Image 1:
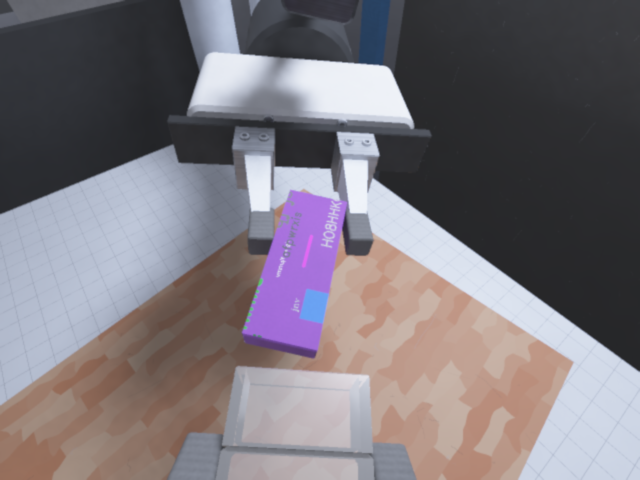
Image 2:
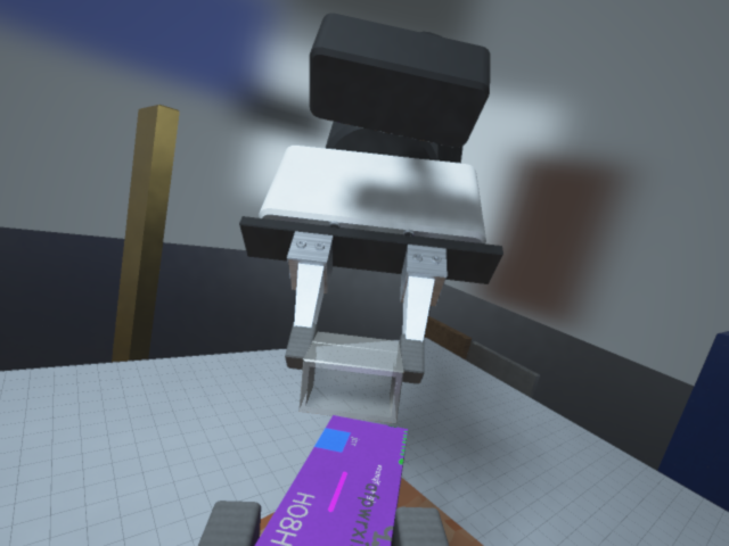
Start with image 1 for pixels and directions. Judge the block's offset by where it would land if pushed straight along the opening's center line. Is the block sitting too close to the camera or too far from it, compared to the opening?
Too far
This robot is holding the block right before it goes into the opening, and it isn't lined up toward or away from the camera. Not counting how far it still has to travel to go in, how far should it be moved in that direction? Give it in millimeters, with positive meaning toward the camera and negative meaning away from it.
+7.6 mm
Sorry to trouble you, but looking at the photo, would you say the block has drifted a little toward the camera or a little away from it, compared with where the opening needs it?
away
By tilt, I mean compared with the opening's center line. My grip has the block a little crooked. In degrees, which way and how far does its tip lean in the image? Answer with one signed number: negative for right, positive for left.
9°
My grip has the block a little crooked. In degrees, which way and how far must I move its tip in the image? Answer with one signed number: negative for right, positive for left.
-9°
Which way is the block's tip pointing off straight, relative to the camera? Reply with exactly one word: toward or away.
away
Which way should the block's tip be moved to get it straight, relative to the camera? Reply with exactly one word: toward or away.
toward
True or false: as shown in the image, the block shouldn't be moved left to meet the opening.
True
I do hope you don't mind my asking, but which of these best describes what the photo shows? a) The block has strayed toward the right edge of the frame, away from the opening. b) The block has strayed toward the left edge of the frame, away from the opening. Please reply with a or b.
b
